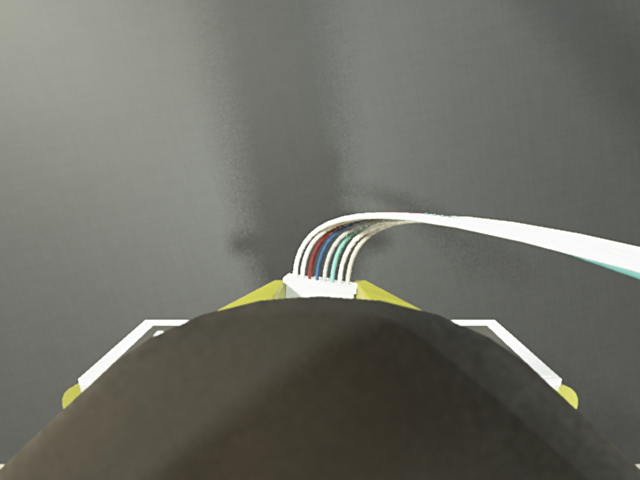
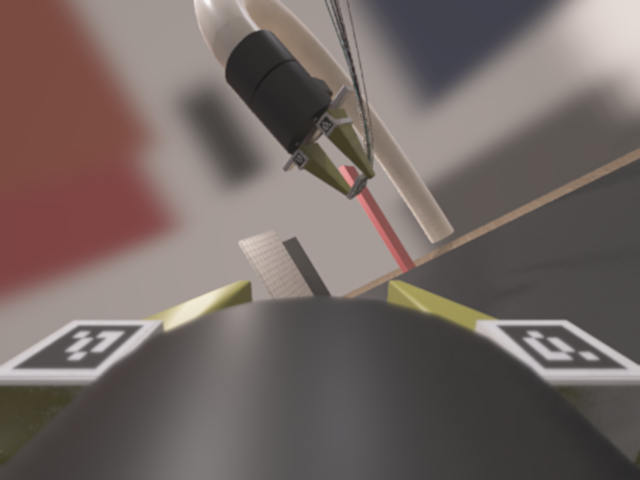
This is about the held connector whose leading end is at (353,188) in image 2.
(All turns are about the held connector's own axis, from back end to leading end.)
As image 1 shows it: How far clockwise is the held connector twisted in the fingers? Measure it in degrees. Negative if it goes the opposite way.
+15.9

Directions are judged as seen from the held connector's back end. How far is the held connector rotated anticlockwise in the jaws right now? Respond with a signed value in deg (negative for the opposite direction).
-15.9
